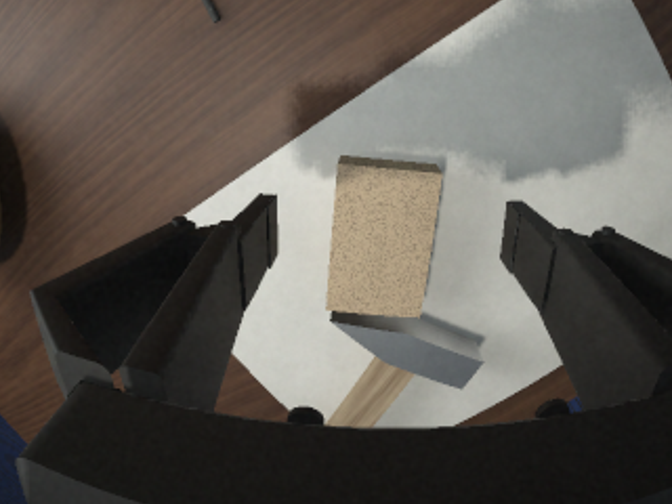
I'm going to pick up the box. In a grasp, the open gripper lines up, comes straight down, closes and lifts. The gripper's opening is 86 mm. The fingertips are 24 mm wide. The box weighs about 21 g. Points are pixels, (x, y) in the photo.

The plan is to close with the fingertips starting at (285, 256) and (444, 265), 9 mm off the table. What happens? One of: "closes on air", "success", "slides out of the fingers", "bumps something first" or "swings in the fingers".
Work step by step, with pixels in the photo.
Way in: clear.
The fingers overlap it by 11 mm from their tips.
Width at the pads: 51 mm
Once gripped, the pads press on it head-on.
Weight: about 21 g
Center of mass: (380, 239), 15 mm horizontally from the middle of where it's gripped
The pads can hold that.
Answer: success
